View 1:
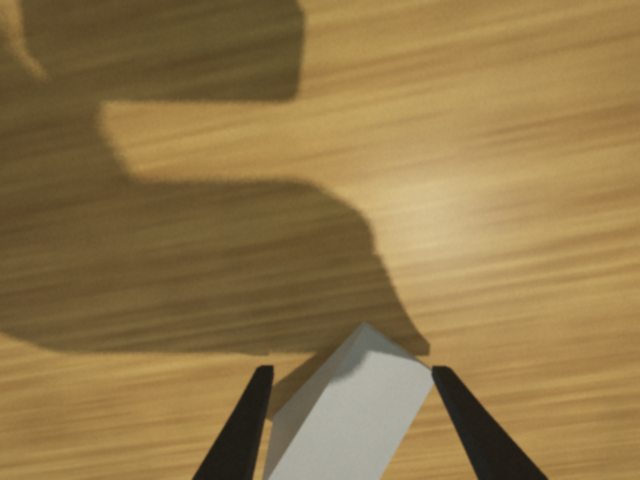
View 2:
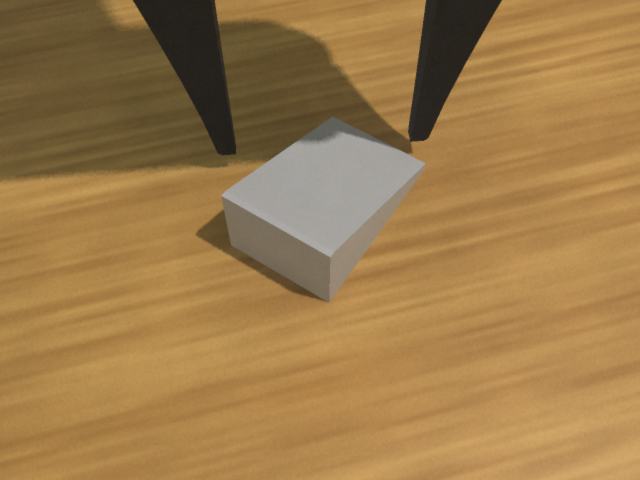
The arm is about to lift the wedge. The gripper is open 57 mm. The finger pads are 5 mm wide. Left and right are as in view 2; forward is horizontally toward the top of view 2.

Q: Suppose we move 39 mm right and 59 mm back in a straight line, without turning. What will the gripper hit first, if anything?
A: The wedge
